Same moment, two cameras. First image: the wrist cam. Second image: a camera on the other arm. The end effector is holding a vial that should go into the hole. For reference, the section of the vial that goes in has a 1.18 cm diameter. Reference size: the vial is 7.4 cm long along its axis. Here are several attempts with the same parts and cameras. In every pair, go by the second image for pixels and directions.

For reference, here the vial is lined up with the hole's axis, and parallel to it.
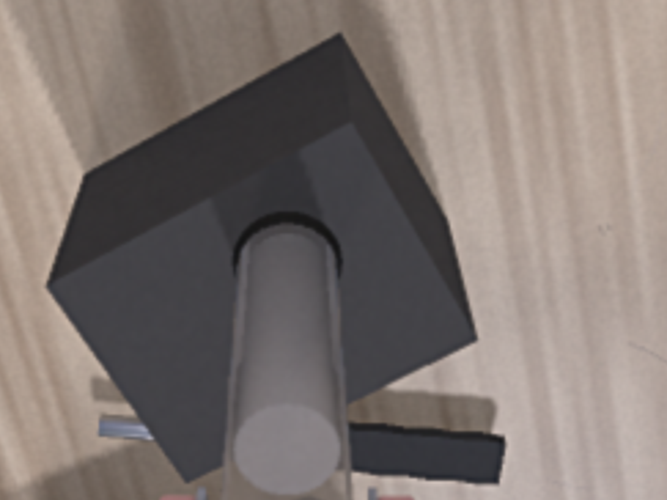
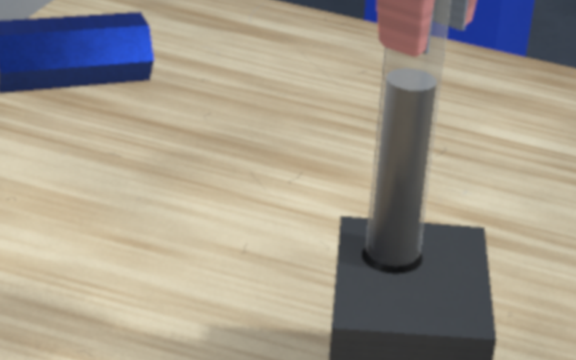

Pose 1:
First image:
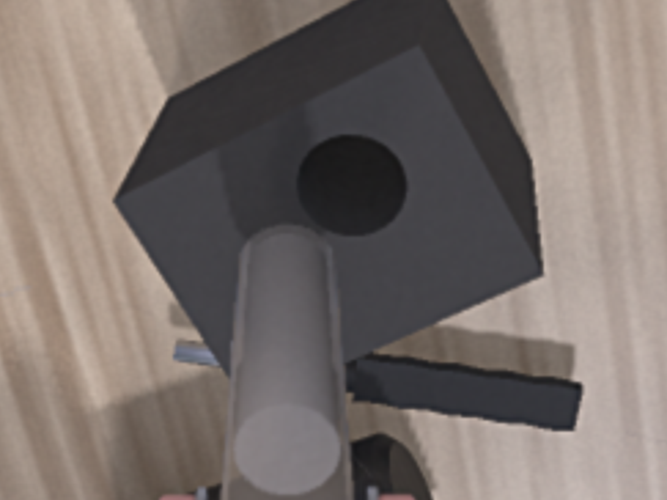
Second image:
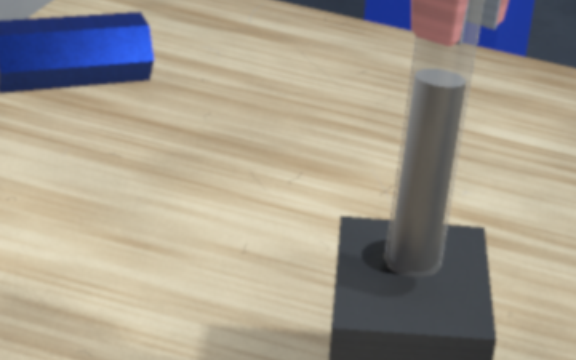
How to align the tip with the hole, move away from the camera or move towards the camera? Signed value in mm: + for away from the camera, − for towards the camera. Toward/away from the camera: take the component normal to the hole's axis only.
+10.1
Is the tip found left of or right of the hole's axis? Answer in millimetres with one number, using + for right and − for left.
+4.4
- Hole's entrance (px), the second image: (392, 256)

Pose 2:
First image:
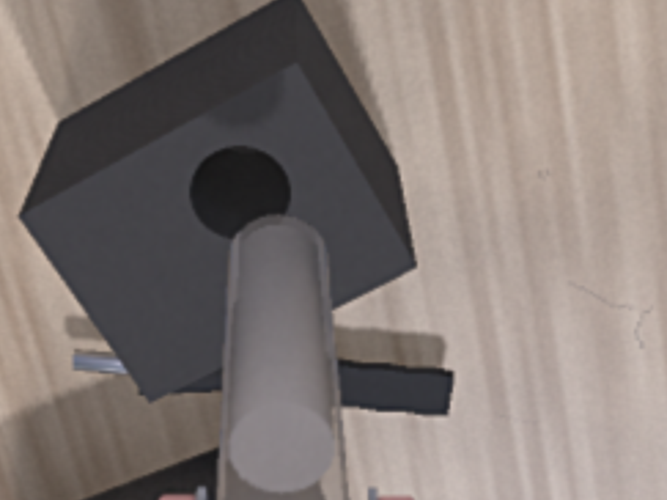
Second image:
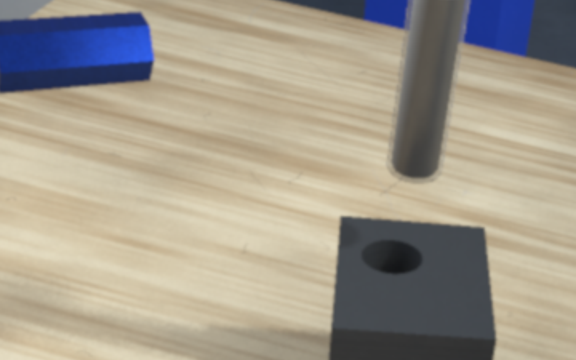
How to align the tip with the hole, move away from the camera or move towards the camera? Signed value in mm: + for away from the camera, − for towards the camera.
-4.4
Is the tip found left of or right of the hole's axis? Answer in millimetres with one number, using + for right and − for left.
+2.5
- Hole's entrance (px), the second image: (392, 256)

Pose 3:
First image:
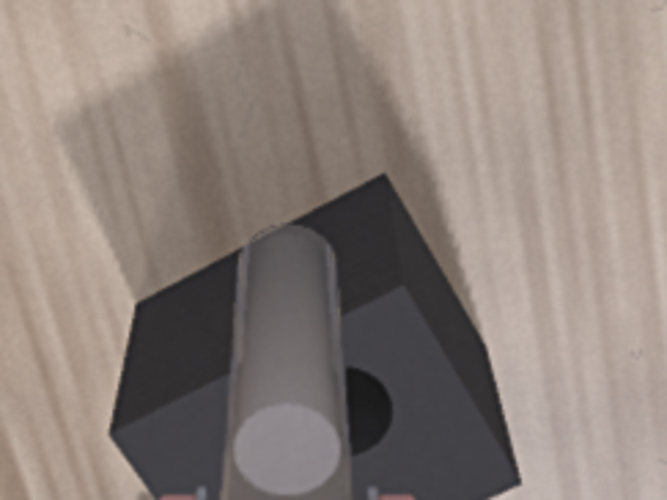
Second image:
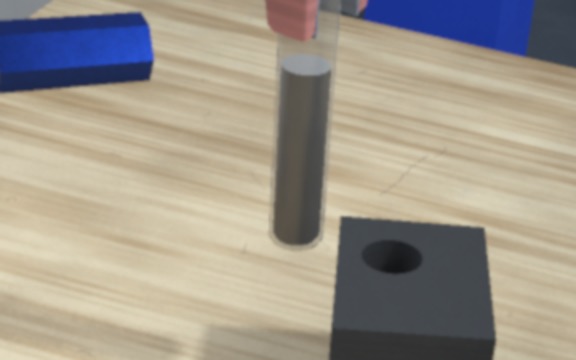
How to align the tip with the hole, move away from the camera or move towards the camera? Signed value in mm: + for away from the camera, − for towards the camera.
-4.2
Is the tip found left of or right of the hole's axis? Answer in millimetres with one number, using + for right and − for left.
-20.9
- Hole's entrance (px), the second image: (392, 256)
